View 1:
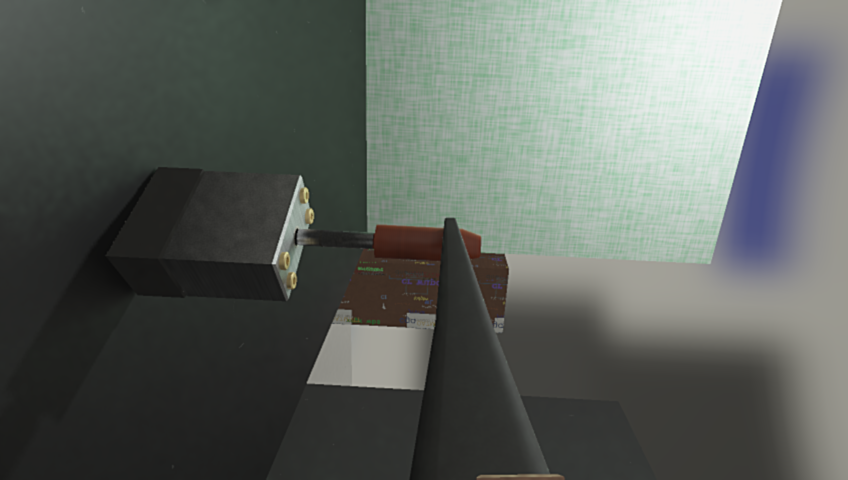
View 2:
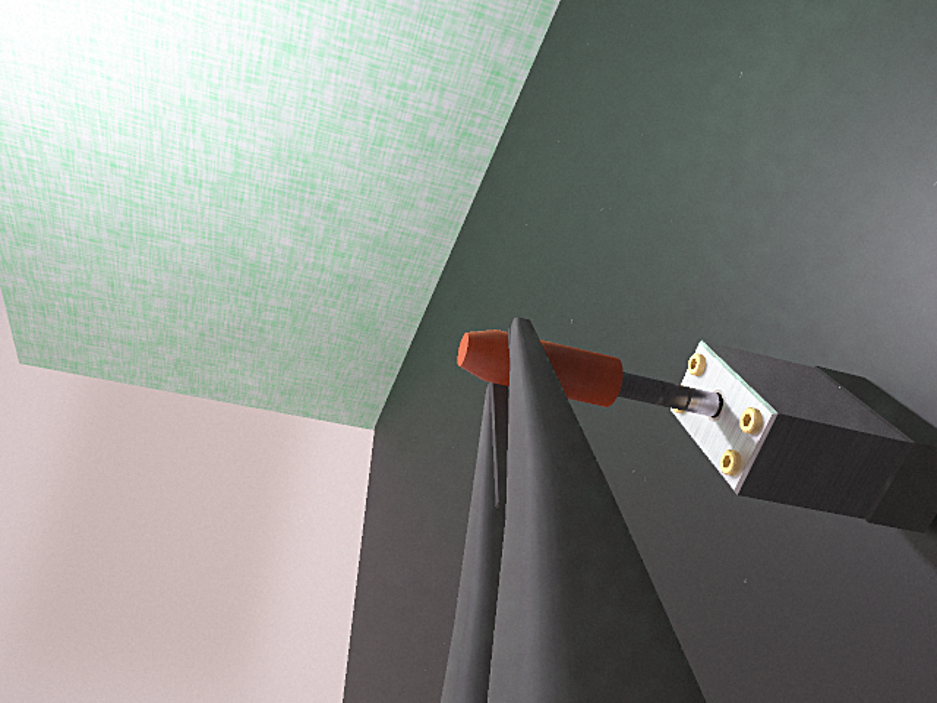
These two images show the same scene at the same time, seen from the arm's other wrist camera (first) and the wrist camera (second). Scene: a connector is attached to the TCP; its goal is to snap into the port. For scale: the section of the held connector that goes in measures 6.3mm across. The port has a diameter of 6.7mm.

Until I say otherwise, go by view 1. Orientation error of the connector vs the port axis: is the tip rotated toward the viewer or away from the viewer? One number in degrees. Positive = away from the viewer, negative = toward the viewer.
0

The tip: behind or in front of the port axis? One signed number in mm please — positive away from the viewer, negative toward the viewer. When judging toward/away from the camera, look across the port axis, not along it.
0.0

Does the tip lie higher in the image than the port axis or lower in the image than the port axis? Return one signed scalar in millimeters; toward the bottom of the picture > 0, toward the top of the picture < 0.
0.0

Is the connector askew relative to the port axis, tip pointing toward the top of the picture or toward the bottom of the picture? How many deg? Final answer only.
0°

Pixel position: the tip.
(297, 236)

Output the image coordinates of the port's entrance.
(296, 236)

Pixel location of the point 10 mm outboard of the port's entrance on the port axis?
(323, 238)

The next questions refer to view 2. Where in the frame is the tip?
(715, 405)

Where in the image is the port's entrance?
(715, 405)

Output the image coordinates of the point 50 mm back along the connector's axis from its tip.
(536, 365)

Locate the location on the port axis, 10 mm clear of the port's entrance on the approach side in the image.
(681, 397)

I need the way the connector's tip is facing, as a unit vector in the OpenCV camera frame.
[0.95, 0.21, 0.23]

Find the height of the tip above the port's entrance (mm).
0.2 mm

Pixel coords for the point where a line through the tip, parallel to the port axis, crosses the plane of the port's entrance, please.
(715, 405)

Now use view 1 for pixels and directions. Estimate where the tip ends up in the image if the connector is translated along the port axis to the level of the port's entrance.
(296, 236)

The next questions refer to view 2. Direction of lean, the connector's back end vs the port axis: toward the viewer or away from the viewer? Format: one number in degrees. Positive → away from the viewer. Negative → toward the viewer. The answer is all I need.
0
